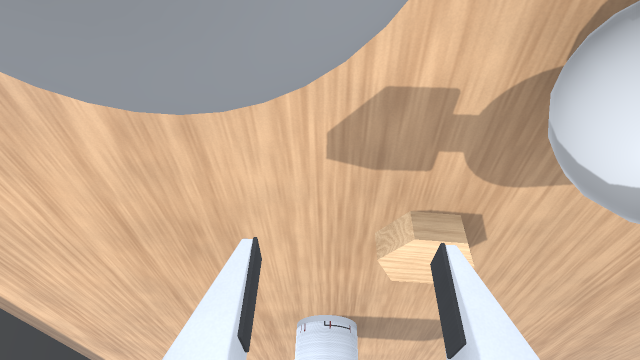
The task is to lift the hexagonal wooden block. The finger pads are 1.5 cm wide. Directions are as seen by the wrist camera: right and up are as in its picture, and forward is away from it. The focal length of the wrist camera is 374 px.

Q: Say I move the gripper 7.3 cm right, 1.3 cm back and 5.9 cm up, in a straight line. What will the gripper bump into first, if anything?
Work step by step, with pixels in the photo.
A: Path of the gripper's tip: [347, 250] to [574, 77]
Height above the table: 4.8 cm to 0.9 cm
After 4.0 cm, a finger hits the ball at [586, 195].
Answer: The ball

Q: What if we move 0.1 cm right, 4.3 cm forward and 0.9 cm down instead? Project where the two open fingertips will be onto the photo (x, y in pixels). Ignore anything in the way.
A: [275, 249] and [408, 253]

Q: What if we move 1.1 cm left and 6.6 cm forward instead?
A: [259, 225] and [377, 229]

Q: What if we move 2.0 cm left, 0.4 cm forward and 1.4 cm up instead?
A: [207, 207] and [376, 212]
